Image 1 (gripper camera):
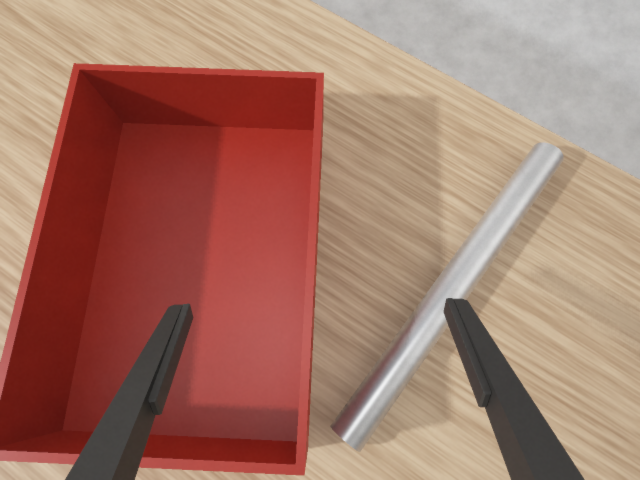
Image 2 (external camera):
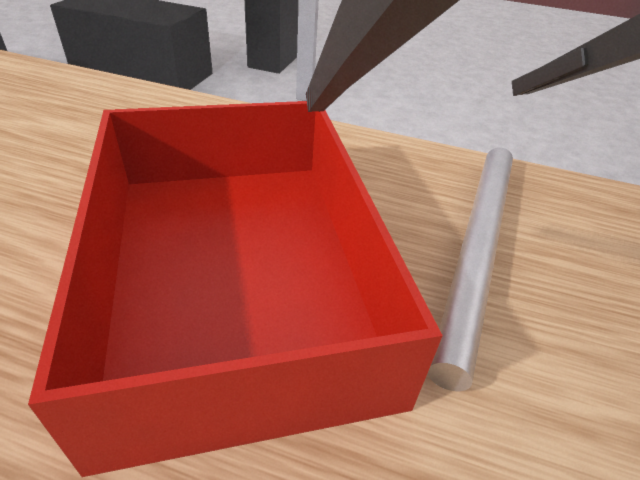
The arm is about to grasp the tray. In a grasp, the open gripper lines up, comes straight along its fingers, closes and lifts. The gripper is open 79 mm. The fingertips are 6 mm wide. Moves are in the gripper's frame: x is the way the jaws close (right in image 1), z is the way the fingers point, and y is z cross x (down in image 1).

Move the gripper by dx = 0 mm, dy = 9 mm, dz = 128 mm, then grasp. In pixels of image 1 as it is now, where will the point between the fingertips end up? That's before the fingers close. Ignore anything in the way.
[315, 166]

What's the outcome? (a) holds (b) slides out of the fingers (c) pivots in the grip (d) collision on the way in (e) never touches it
a

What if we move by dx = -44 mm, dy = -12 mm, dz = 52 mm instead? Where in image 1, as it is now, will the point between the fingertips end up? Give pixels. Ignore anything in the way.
[206, 197]

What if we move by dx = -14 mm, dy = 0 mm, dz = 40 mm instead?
[280, 238]

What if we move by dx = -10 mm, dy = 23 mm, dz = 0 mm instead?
[289, 356]

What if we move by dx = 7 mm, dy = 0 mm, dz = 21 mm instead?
[338, 266]
